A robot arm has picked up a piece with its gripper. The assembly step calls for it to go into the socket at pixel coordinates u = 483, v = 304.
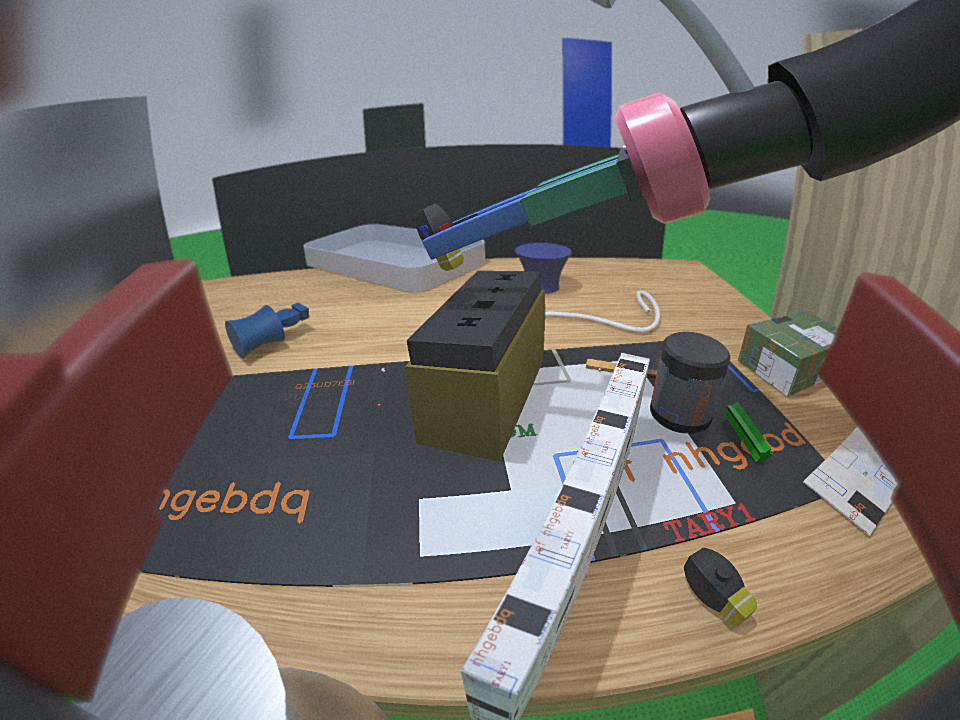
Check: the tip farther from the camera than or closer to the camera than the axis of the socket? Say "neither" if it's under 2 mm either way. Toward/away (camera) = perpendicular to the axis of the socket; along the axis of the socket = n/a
Farther
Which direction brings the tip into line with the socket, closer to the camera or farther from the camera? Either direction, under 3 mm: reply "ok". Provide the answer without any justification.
Closer
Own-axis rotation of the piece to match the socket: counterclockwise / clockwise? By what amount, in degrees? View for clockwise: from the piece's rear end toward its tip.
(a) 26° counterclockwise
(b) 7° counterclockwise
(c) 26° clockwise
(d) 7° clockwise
a
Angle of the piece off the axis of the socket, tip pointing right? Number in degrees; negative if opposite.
19
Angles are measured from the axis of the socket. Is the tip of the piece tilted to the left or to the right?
The tip is tilted to the right.
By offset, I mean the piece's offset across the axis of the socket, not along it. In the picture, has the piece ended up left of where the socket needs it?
Yes
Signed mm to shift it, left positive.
-15 mm
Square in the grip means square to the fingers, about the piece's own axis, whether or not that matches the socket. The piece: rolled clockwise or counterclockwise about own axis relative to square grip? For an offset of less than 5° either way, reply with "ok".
Clockwise
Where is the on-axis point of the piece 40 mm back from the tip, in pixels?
[426, 210]
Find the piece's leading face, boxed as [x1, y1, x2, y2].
[446, 263, 462, 271]
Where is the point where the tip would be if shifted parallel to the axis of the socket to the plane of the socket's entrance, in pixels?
[458, 300]
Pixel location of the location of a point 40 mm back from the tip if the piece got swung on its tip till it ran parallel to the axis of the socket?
[446, 205]
